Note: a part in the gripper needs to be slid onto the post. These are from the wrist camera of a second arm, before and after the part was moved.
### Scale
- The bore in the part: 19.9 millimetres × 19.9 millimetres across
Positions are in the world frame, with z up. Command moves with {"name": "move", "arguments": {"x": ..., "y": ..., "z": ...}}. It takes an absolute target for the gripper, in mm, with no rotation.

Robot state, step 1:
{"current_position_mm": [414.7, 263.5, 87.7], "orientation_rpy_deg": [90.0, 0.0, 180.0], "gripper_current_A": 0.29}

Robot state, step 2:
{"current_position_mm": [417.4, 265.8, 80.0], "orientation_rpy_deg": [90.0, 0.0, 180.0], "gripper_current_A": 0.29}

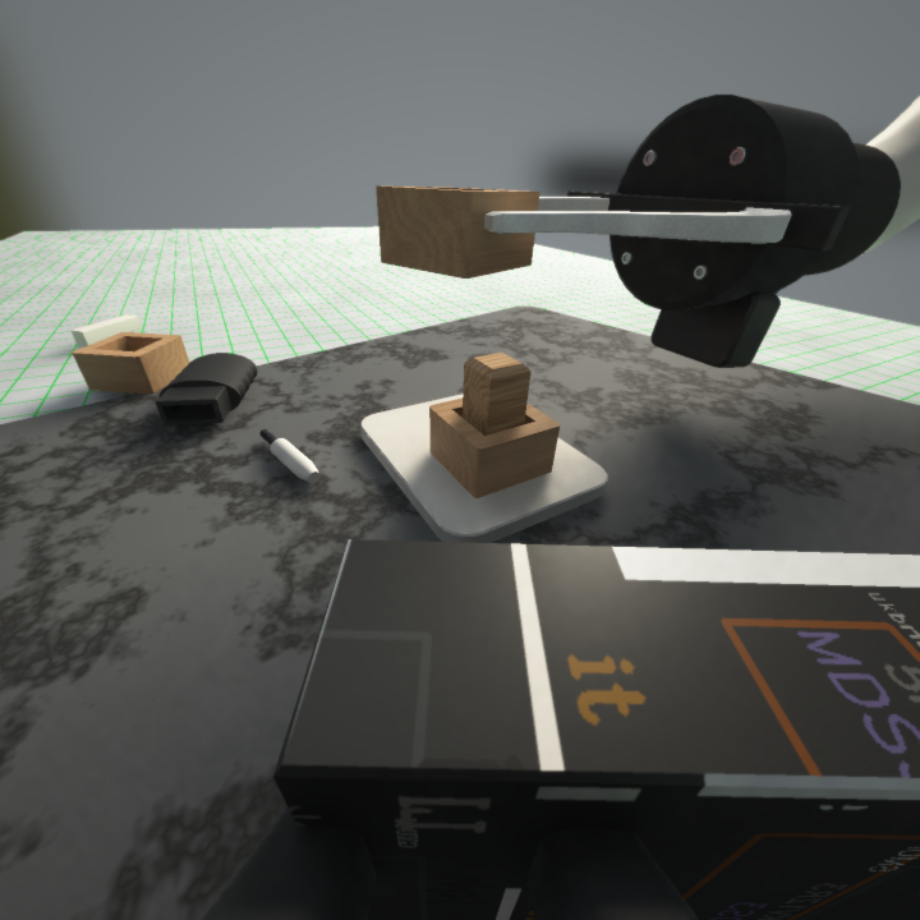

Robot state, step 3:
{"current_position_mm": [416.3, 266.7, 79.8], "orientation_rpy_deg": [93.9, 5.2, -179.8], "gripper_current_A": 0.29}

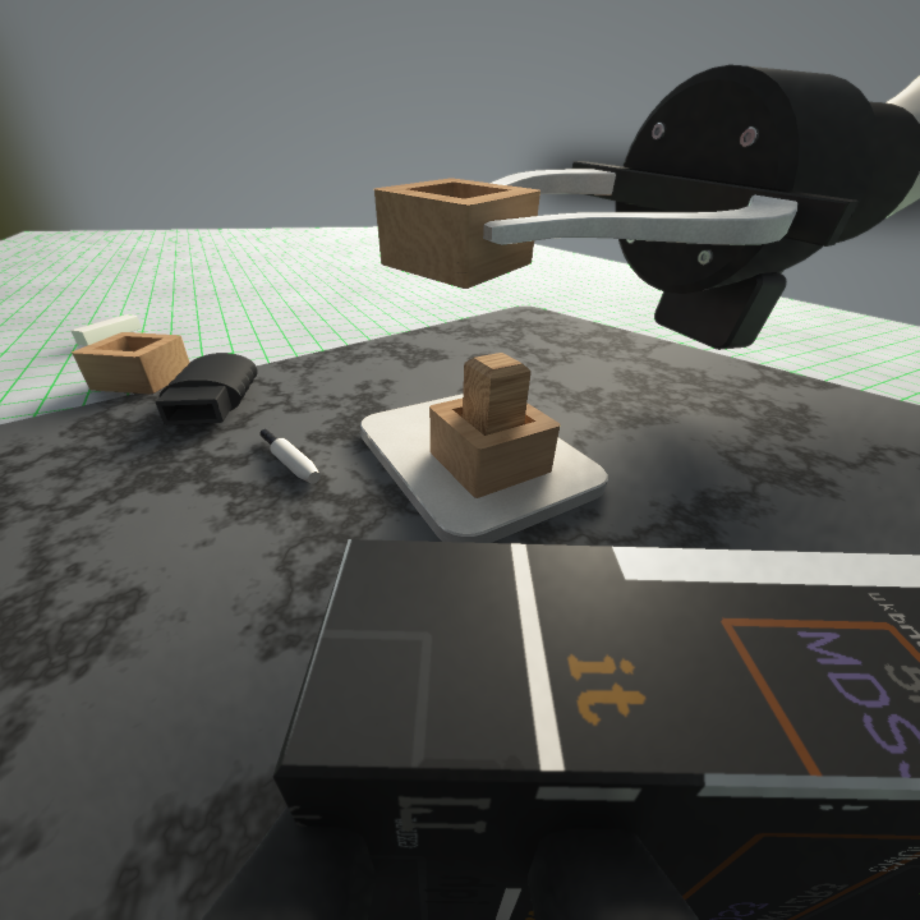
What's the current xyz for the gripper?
[416.3, 266.7, 79.8]

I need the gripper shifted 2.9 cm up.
{"name": "move", "arguments": {"x": 416.3, "y": 266.7, "z": 108.8}}
